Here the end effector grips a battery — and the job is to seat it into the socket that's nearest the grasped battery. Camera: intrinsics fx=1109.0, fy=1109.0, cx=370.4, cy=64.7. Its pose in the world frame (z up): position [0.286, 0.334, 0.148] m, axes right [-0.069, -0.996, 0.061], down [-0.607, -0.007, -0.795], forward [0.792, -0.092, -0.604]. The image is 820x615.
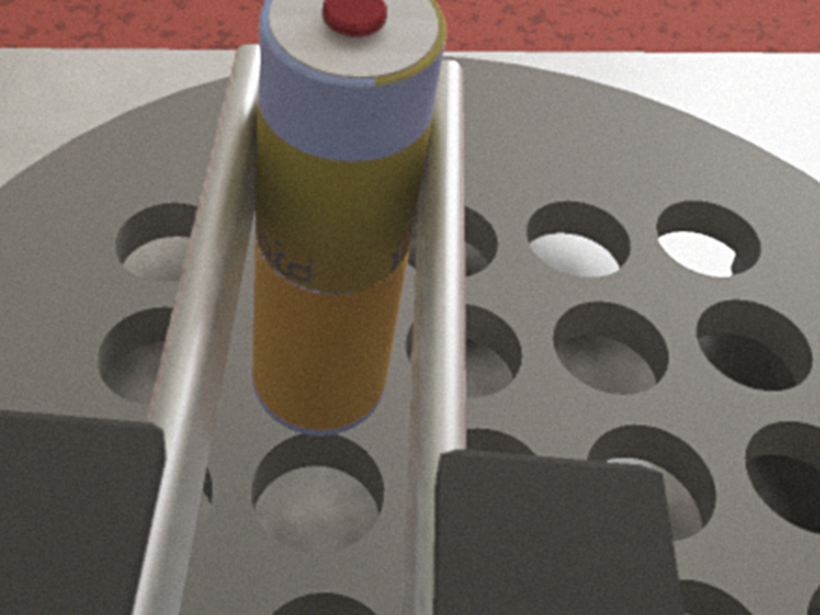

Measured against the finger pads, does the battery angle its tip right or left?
Left

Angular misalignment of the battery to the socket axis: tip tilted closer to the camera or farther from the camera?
Farther

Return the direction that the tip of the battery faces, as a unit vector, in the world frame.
[0.10, 0.02, -1.00]

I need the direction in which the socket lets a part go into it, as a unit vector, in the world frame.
[0.00, 0.00, -1.00]

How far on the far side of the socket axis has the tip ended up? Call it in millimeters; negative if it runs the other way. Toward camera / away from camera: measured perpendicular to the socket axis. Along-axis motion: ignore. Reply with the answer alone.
1.4

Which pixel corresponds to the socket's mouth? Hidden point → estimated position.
(318, 489)

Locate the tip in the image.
(319, 375)

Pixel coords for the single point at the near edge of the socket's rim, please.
(314, 553)

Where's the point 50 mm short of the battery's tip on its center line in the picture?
(354, 18)

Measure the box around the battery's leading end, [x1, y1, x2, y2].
[252, 319, 385, 437]

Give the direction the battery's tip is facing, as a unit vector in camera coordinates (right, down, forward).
[-0.08, 0.73, 0.68]

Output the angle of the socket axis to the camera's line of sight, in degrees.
32 degrees

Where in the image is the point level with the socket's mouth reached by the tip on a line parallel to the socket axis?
(313, 478)

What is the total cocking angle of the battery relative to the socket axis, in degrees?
6 degrees
